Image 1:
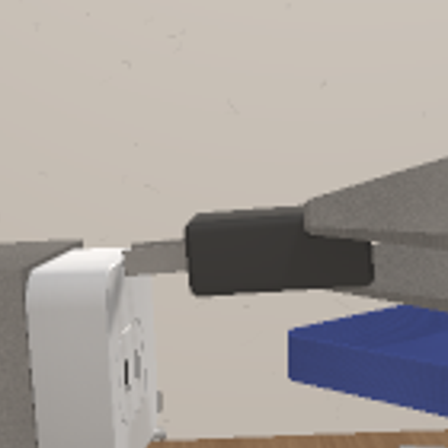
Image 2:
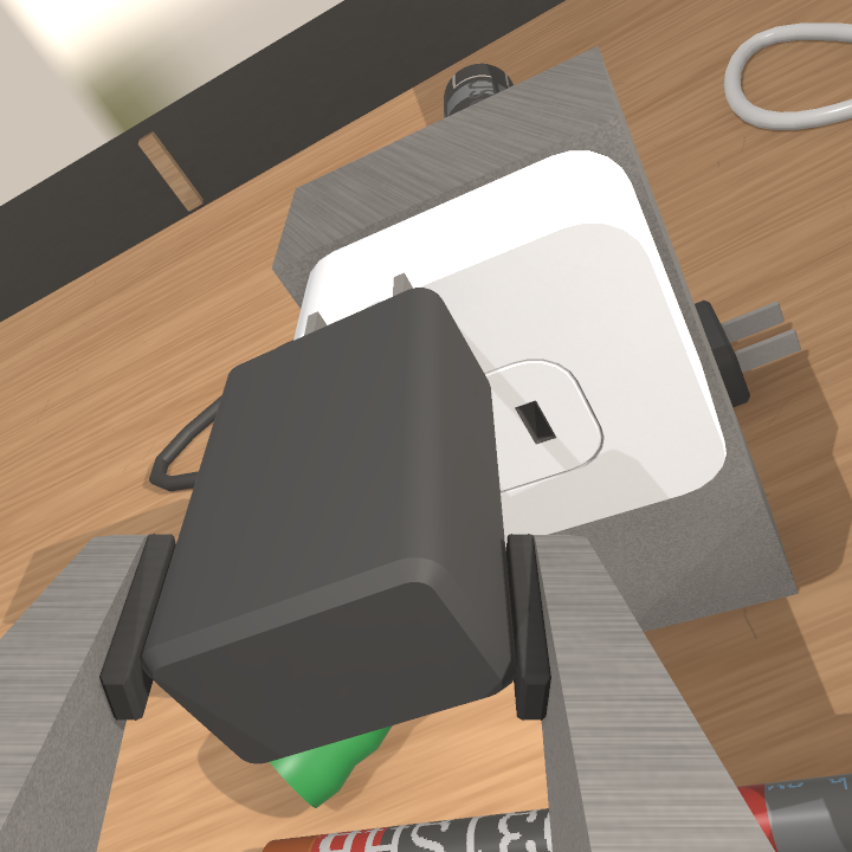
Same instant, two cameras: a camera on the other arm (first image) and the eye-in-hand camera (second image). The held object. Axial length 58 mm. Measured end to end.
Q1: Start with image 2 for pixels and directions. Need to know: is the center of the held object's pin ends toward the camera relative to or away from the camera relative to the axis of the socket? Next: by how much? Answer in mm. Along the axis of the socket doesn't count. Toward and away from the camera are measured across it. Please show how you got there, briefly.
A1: Image 2: leading end at (367,311), socket at (496,436)
Image 1: leading end at (127,259), socket at (132,370)
Let g be the gap along the axis, d the offset away from image 2's camera, and s the offset to the right in image 2
s ≈ -18.8 mm
In image 2 it looks -16.8 mm out along the axis: 0.68 g + 0.73 d + 0.07 s = -16.8
In image 1 it looks -0.8 mm out along the axis: 0.98 g - 0.06 d + 0.21 s = -0.8
Solving: g = 1.8 mm, d = -22.9 mm
=> Toward, 22.9 mm
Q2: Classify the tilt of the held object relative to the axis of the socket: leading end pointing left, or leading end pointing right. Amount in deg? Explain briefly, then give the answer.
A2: Leading end at (367,311)
50 mm back along its center line: (336,608)
If it were straight, that would be at (320,634)
The difference has a component of 17.7 px right
At about 11.27 px/mm, that's 17.7 / 11.27 = 1.6 mm
Its back end leans asin(1.6 / 50) = 2° that way, so its leading end points left
=> Left, 2 degrees
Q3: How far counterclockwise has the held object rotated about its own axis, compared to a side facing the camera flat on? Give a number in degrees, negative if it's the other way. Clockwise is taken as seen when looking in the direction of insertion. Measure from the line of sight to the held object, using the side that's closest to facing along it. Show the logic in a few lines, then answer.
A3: Across its leading end, its midline runs from (320,332) to (415,290)
Square to the camera, that would run from (313,305) to (421,318)
So it's rolled about 34° counterclockwise
=> 34
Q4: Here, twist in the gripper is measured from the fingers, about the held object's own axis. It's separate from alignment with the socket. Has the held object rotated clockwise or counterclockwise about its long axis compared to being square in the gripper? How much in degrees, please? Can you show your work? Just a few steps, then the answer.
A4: Across its leading end, its midline runs from (320,332) to (415,290)
Square in the fingers, that would run from (313,311) to (421,311)
So it's rolled about 27° counterclockwise
=> Counterclockwise, 27 degrees
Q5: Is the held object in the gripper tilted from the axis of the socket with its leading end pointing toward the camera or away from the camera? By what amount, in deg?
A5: Away, 4 degrees
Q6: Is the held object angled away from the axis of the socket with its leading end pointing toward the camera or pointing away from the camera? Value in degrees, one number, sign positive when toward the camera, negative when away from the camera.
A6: -4
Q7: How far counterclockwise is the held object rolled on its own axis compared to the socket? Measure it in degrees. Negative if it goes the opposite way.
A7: 0
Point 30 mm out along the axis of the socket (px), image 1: (250,370)
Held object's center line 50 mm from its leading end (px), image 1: (336,244)
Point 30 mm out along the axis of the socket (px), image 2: (501,600)
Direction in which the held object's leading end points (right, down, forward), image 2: [0.00, -0.61, 0.79]
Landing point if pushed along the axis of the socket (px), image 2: (368,303)
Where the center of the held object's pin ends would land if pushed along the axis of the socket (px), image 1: (119,259)
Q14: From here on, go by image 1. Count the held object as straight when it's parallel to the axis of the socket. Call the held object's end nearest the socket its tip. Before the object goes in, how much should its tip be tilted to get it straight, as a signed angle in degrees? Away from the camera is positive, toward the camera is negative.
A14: +3°
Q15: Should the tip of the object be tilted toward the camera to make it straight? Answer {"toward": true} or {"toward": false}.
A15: {"toward": false}
